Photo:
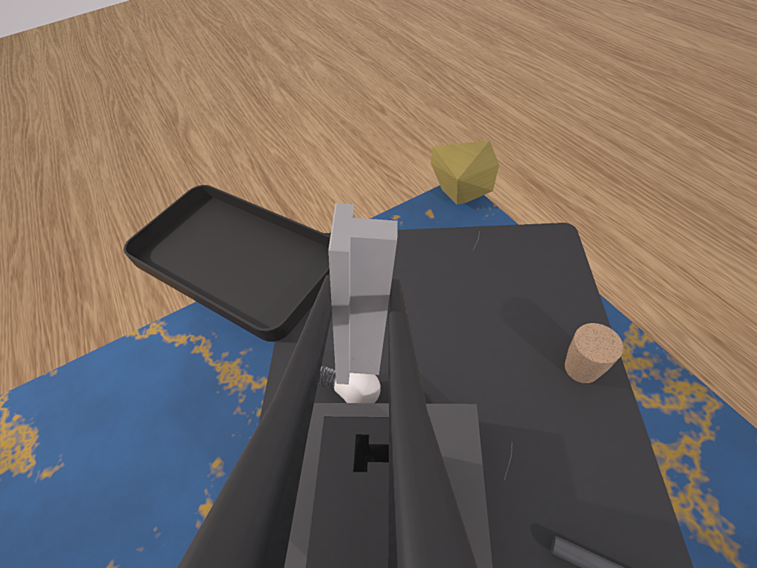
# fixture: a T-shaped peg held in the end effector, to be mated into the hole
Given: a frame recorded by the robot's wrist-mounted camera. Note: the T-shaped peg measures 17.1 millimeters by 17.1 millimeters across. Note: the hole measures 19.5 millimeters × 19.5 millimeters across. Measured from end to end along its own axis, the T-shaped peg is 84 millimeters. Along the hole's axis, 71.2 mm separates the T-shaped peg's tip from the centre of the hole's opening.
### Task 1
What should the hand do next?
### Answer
Tilt the T-shaped peg's top 8 deg to the left and 3 deg further from the camera, pivoting on its tip. Move the T-shaped peg 6.2 mm to the left and 14.4 mm nearer to the camera. Then push it straight in.
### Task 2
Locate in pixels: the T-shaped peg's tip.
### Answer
(358, 366)
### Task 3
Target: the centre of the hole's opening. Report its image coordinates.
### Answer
(372, 453)
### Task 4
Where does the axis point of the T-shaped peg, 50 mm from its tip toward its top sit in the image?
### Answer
(361, 299)
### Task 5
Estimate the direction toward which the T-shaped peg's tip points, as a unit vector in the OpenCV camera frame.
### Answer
[-0.06, 0.59, 0.81]
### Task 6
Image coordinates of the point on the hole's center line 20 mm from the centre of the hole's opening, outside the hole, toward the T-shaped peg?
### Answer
(368, 441)
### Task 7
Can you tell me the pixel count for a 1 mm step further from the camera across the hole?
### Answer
1.9
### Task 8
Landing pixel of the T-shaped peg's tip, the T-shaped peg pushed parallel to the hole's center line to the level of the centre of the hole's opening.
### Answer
(375, 423)
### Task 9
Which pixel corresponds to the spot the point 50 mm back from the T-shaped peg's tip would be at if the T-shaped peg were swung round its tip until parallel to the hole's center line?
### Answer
(339, 298)
